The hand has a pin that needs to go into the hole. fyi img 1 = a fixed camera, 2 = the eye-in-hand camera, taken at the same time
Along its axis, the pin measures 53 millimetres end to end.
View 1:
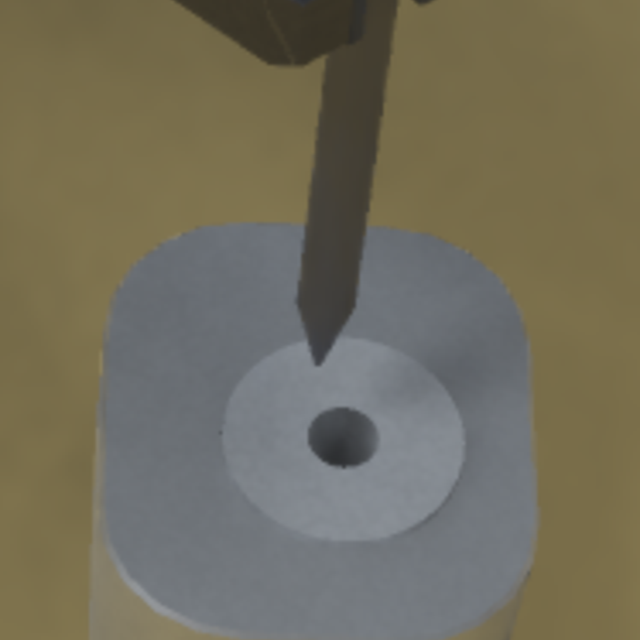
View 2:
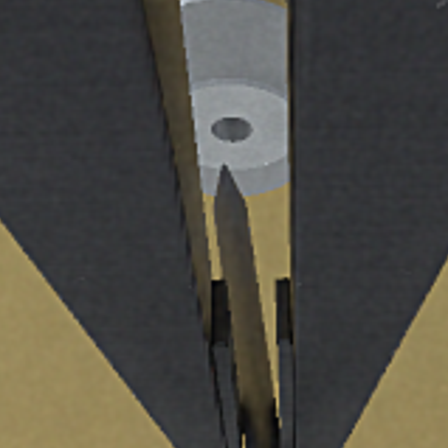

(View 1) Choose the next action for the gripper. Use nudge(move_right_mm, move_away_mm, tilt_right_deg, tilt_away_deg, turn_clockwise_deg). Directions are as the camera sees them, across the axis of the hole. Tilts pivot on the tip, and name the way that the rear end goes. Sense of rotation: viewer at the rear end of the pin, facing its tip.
nudge(2.9, -1.4, 2, -10, 0)
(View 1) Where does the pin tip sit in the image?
(317, 363)
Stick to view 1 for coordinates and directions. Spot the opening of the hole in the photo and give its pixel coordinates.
(343, 437)
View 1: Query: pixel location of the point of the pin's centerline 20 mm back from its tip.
(343, 166)
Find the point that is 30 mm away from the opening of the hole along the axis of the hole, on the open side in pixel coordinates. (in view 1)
(387, 204)
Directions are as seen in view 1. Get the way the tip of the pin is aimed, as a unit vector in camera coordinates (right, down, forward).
[0.00, 0.62, 0.78]
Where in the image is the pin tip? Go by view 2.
(223, 165)
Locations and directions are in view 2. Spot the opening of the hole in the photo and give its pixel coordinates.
(232, 129)
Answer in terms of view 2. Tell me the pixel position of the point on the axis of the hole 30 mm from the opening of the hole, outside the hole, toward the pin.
(237, 337)
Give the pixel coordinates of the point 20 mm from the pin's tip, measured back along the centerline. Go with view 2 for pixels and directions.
(242, 294)
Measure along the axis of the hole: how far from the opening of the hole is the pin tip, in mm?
7.3 mm
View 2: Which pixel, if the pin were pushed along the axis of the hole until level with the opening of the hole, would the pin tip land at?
(222, 115)
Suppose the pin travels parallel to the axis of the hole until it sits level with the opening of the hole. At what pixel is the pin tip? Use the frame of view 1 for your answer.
(309, 415)
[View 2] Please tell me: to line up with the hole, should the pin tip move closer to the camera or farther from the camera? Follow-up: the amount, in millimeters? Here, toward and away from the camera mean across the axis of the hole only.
3.0 mm farther
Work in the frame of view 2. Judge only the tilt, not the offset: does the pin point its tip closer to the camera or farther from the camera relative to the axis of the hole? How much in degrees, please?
8 degrees farther
